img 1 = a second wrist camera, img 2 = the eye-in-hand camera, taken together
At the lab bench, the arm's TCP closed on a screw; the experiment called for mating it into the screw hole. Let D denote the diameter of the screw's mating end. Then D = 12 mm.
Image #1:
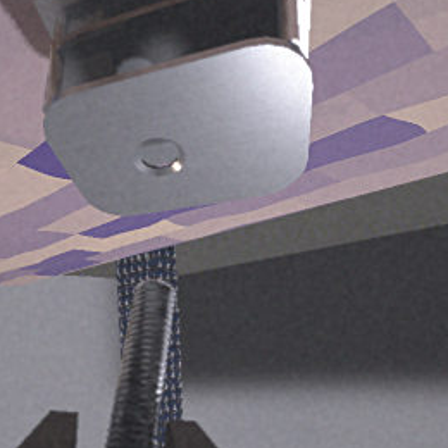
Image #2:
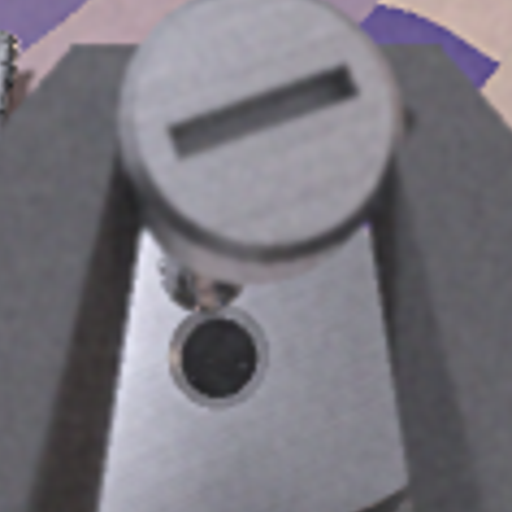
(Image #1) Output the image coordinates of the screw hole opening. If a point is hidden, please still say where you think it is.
(158, 158)
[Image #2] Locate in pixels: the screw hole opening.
(218, 354)
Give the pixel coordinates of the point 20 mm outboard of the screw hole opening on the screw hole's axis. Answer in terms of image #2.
(215, 314)
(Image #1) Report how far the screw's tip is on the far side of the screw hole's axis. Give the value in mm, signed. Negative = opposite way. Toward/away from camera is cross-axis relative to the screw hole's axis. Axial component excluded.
-3.7
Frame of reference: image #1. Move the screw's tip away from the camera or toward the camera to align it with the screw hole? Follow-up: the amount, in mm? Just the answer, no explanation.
3.7 mm away
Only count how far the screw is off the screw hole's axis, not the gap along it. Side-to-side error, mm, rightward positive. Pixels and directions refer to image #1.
1.1 mm
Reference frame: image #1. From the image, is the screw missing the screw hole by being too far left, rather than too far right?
No
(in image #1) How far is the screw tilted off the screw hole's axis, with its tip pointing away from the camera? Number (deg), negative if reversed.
11.4
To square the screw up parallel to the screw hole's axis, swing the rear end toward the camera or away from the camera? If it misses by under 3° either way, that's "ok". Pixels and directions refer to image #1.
Away
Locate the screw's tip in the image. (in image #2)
(202, 267)
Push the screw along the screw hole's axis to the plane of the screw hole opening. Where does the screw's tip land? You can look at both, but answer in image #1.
(162, 149)
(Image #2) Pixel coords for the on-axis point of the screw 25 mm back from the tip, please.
(218, 227)
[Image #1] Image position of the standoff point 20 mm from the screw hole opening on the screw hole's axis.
(155, 211)
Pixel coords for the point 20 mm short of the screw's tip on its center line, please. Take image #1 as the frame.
(145, 351)
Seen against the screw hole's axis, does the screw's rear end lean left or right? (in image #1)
Left
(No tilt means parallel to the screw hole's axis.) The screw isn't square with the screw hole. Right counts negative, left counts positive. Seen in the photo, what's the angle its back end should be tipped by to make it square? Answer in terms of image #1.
-5.5°
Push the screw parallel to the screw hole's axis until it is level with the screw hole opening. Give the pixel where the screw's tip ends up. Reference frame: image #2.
(213, 378)
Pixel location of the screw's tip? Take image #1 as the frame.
(155, 291)
